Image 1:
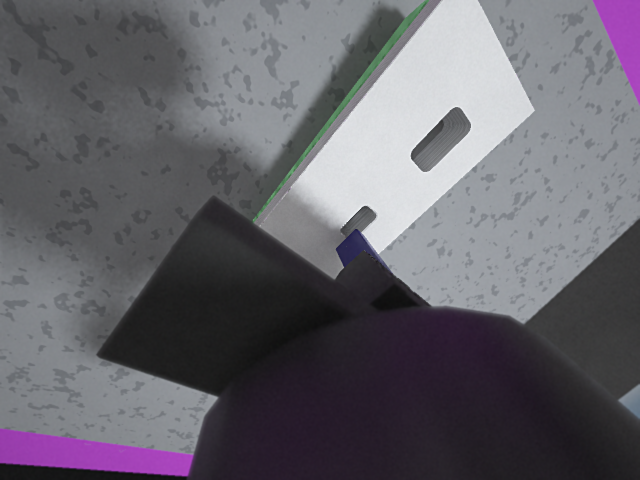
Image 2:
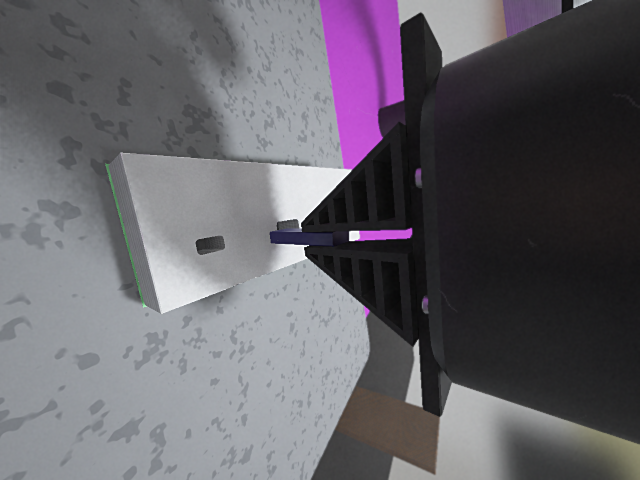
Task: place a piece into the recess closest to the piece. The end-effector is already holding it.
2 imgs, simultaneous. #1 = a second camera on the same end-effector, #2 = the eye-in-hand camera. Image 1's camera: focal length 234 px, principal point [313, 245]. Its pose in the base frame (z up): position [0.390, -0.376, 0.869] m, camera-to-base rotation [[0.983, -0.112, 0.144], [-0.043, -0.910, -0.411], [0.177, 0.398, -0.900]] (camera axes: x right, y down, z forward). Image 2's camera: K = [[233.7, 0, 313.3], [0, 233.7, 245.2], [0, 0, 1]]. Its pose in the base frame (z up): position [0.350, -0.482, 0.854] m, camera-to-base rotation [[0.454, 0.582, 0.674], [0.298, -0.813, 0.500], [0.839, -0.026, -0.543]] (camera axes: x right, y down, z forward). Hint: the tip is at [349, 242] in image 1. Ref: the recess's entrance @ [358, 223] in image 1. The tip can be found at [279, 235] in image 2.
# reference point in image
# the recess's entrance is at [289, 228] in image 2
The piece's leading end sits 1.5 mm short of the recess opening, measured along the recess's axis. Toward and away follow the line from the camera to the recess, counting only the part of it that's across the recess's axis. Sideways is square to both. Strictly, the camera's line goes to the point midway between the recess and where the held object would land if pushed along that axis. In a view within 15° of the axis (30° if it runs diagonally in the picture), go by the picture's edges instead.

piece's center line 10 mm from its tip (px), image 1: [356, 253]
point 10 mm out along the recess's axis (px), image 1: [364, 233]
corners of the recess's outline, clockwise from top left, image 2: [276, 222], [298, 218], [300, 233], [279, 239]
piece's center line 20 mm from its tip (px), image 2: [309, 236]
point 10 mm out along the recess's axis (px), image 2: [302, 227]
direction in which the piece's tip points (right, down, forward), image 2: [-0.79, -0.04, 0.61]
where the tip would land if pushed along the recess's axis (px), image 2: [278, 235]
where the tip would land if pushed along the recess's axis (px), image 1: [348, 240]
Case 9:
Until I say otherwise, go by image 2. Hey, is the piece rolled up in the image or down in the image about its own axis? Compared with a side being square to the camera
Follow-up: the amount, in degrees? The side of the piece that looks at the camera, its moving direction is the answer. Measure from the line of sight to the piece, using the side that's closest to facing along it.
10° down
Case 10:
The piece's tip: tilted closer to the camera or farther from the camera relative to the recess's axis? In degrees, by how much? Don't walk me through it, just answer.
2° closer
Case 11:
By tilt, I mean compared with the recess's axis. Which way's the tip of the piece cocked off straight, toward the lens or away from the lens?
Toward
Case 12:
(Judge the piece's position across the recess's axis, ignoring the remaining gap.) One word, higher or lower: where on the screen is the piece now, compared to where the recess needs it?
lower
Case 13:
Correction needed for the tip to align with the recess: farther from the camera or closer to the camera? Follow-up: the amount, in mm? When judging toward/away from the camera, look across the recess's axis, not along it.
8.9 mm farther
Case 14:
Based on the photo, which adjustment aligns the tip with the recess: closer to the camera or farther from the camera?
farther
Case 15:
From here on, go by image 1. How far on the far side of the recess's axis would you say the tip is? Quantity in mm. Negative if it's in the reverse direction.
5.6
